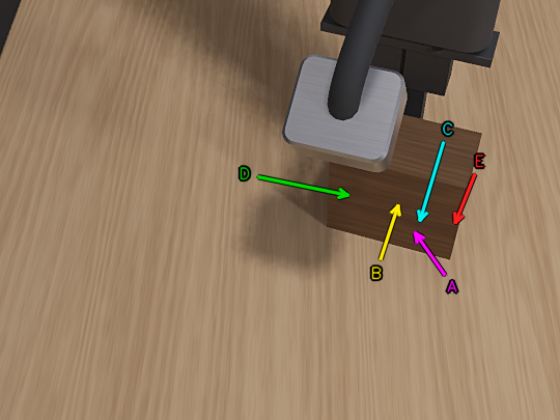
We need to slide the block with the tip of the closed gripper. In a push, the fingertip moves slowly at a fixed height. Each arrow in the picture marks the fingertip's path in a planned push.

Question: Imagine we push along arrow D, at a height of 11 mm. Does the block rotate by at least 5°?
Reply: No.
